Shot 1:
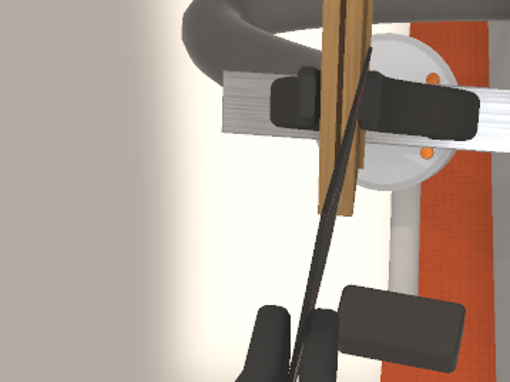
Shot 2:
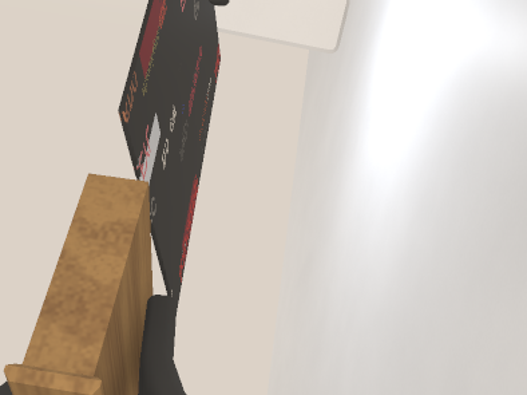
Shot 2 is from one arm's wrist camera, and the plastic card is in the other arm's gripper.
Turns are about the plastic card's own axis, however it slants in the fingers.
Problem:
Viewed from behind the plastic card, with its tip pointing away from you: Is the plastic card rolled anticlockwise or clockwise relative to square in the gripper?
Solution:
Clockwise
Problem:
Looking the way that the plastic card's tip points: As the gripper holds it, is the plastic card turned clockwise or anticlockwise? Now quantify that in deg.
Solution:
8.9 deg clockwise
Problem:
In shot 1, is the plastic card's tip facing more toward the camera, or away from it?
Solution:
Away
